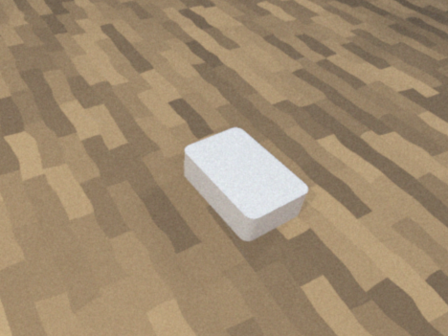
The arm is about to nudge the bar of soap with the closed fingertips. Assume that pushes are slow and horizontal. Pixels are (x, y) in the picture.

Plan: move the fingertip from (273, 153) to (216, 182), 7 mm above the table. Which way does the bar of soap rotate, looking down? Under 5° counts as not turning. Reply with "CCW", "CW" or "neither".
CCW
